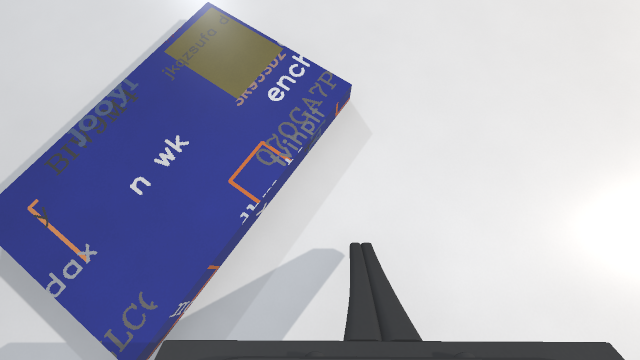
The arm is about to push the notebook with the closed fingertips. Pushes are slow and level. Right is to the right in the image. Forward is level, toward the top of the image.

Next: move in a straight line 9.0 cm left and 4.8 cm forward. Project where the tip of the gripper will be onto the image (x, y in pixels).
(161, 139)

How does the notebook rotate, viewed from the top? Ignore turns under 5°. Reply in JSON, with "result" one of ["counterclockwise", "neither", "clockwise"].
{"result": "neither"}
